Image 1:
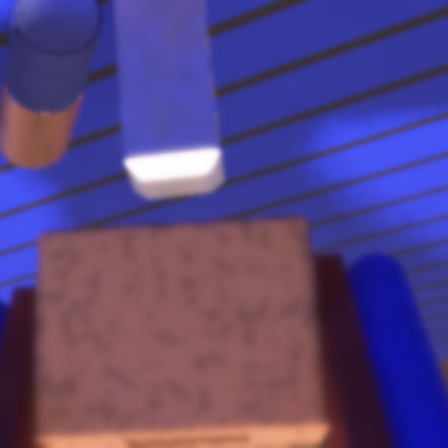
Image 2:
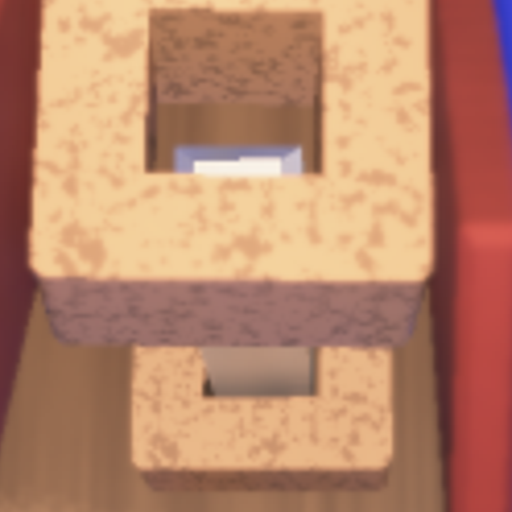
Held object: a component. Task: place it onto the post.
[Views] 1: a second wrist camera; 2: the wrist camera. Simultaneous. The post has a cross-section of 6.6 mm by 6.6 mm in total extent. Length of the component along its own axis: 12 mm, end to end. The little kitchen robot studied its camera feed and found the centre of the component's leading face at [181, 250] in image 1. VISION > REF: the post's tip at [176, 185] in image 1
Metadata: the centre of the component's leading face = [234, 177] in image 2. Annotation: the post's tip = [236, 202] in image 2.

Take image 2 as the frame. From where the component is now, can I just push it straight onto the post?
No. Tilt the component's tail end 3° to the left and 2° nearer to the camera, pivoting on its leading end. Then slide it straight on.
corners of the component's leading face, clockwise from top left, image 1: [34, 229], [309, 213], [303, 268], [76, 280]
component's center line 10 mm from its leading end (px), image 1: [187, 411]
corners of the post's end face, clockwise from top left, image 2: [193, 160], [281, 159], [281, 245], [191, 246]
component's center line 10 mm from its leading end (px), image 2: [234, 105]
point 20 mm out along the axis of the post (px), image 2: [214, 77]
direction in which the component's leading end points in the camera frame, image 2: [-0.03, 0.37, 0.93]
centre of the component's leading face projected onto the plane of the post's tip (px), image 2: [239, 202]
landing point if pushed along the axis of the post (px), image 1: [175, 185]

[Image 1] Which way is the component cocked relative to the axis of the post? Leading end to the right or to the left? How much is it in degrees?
right, 3°

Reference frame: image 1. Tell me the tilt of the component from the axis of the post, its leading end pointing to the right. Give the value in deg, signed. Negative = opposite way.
3

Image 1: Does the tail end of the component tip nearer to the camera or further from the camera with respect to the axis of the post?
further

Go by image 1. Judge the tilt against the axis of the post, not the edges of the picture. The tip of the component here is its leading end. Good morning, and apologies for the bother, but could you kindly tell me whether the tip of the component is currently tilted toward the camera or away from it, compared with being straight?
Toward
